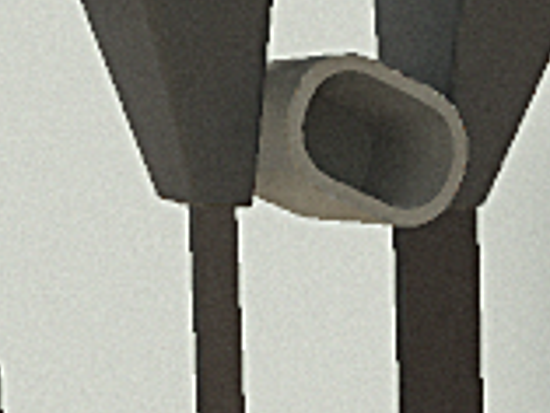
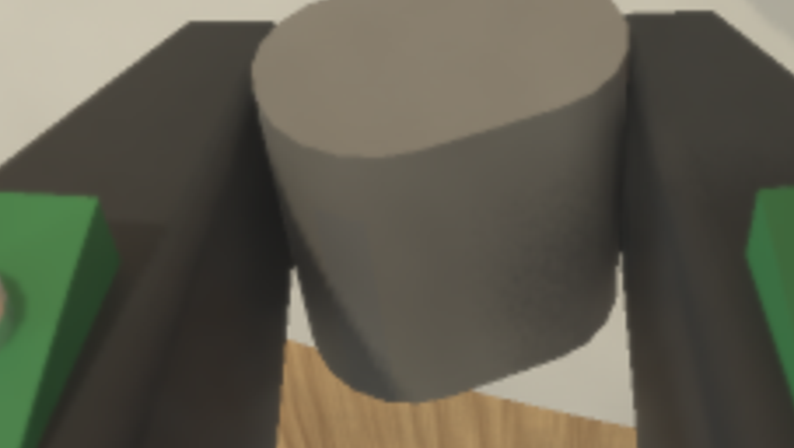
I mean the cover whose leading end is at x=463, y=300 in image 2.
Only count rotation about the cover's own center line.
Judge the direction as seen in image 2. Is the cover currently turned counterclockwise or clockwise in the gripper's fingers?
counterclockwise

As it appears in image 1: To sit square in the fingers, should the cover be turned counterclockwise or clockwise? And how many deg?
counterclockwise, 22.0 degrees

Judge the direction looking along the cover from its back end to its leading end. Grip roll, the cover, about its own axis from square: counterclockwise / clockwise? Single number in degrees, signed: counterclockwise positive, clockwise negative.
22.0
